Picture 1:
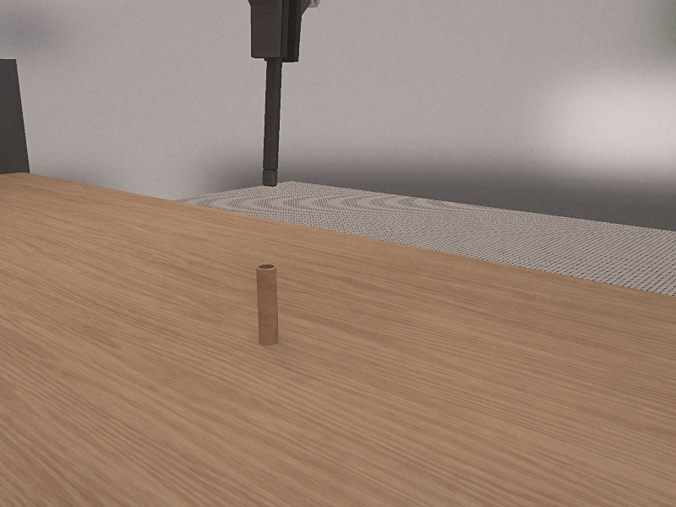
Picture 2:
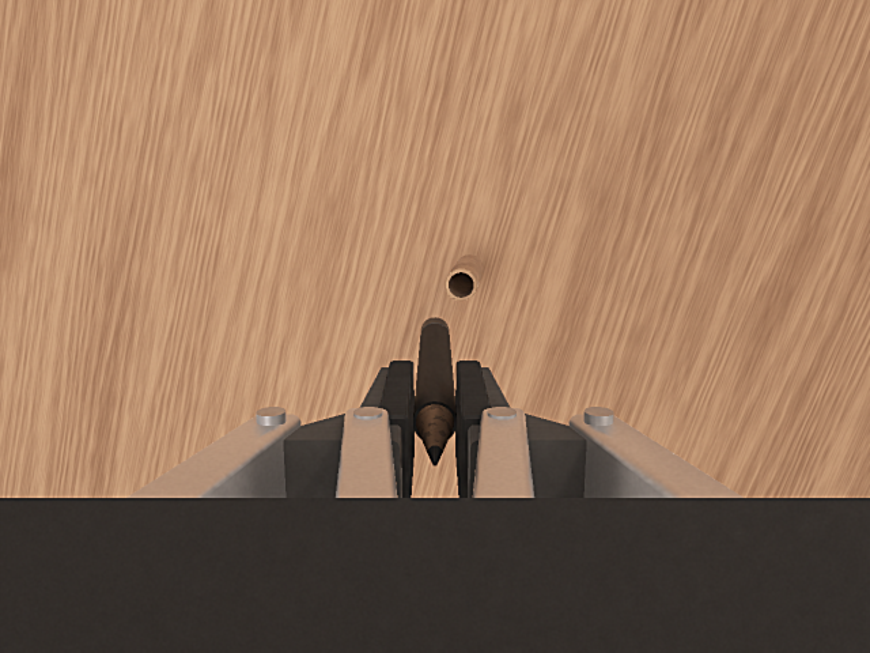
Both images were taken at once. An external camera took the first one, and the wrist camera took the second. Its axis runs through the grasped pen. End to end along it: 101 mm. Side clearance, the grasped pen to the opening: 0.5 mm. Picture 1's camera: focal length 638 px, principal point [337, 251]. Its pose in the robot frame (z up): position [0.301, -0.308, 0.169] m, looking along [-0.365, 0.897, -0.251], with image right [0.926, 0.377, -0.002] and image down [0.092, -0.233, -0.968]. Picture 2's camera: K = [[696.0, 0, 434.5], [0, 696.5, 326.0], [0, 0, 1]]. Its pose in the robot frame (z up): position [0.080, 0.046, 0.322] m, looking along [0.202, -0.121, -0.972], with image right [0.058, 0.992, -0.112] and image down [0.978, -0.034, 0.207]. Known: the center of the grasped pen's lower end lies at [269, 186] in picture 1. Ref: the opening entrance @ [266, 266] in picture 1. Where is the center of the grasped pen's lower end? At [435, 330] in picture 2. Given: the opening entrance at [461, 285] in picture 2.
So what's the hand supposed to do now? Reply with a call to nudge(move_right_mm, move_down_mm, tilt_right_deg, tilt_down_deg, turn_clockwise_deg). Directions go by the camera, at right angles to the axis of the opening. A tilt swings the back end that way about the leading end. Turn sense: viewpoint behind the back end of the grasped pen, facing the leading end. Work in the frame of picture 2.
nudge(4.2, -6.7, -6, -1, 0)
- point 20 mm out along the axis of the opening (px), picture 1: [265, 235]
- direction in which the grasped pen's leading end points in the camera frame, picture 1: [-0.06, 0.99, 0.16]
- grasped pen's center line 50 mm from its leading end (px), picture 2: [435, 377]
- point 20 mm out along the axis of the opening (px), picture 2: [456, 293]
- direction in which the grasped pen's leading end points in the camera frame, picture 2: [0.00, -0.22, 0.98]
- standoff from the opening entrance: 51 mm
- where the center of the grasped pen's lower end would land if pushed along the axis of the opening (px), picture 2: [449, 302]
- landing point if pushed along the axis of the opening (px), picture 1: [272, 269]
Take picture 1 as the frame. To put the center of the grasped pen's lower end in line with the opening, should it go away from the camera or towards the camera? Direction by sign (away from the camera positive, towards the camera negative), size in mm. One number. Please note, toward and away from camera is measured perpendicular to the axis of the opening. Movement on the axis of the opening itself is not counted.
7
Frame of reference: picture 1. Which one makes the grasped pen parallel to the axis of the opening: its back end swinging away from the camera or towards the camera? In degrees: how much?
towards, 5°
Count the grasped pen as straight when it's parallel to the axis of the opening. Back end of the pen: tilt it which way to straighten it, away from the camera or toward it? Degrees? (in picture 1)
Toward the camera, 5°
